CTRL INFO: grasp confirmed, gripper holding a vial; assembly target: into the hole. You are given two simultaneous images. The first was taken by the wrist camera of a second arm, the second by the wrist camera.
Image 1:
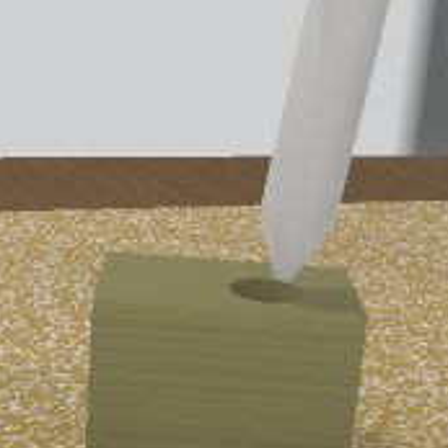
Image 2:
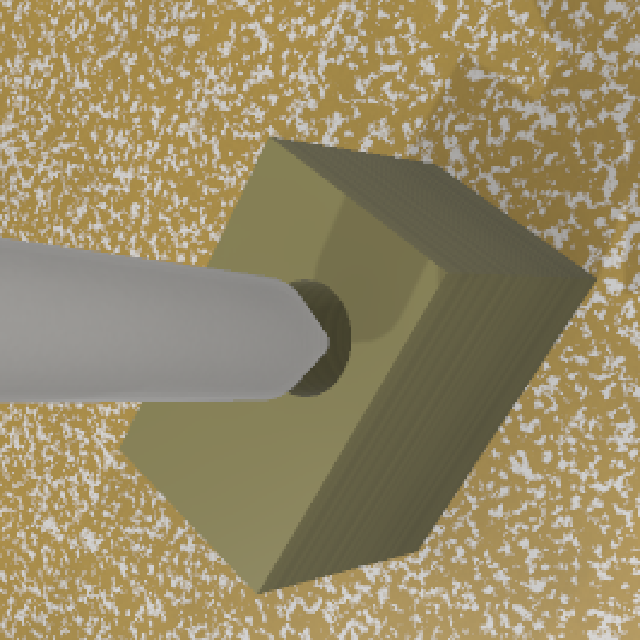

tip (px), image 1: (282, 278)
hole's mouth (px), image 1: (266, 290)
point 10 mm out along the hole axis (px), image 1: (271, 242)
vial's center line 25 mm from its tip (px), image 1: (311, 155)
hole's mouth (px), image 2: (304, 338)
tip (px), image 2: (316, 342)
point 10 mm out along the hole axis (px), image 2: (254, 339)
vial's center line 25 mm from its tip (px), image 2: (198, 334)
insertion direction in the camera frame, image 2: [0.67, -0.09, 0.74]
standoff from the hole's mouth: 4.1 mm
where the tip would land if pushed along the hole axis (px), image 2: (335, 342)
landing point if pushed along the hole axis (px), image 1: (280, 298)
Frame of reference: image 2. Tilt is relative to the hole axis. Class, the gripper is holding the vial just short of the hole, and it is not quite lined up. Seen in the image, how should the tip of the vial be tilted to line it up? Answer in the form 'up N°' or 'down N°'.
up 3°
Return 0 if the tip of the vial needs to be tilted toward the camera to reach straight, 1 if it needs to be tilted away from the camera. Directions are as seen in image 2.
0
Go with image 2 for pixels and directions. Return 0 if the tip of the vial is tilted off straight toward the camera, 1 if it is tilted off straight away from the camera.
1
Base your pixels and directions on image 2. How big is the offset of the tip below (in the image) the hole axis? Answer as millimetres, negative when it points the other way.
0.6
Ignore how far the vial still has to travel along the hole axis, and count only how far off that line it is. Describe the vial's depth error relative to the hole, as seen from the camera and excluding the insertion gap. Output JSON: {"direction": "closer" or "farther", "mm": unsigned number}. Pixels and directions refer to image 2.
{"direction": "closer", "mm": 5.1}
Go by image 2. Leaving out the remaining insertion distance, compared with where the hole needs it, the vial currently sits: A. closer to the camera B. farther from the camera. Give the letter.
A
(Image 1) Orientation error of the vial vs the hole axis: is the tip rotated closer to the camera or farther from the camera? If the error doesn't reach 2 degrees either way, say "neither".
farther
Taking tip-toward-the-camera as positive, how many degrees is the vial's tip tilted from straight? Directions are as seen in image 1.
-3 degrees
